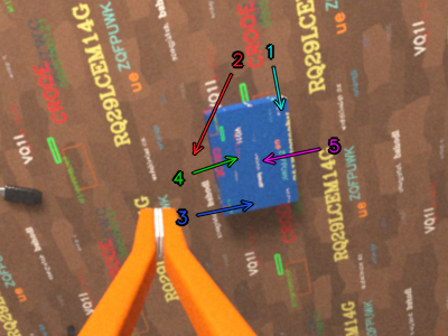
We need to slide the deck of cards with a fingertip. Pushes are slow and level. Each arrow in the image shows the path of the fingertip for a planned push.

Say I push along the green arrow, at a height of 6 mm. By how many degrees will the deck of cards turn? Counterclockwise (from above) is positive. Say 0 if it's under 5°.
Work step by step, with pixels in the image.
The push goes from (193, 173) to (236, 158).
In the image, it goes mostly right.
The center of mass is at (250, 156).
The push's line passes through the center of mass.
Pushing right, through the center of mass, slides it with almost no turn.
Answer: 0
